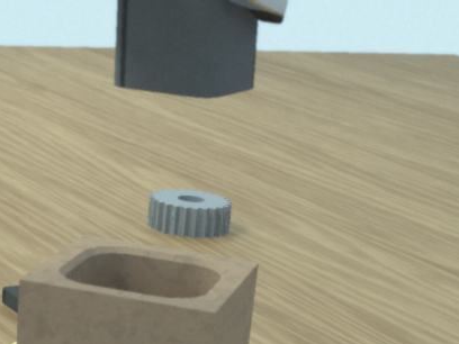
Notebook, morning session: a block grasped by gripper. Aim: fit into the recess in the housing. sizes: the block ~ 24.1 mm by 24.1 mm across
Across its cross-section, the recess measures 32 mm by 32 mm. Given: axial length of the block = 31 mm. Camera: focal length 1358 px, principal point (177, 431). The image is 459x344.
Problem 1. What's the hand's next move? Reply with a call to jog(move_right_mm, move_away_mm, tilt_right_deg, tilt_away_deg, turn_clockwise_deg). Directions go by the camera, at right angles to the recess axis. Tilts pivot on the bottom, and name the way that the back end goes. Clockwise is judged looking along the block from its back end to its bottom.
jog(-5.0, 8.4, 2, -1, -12)
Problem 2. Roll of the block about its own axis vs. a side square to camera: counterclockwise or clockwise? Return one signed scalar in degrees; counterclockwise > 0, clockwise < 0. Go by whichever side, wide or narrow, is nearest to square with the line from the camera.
-27
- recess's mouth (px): (144, 270)
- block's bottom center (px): (184, 86)
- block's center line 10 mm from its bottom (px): (187, 37)
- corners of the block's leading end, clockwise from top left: (105, 85), (160, 74), (260, 87), (210, 99)
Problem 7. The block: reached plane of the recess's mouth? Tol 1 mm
no
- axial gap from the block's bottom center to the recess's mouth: 43 mm
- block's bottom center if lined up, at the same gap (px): (161, 78)
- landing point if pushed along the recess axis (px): (166, 283)
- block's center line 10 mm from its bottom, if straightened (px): (189, 37)
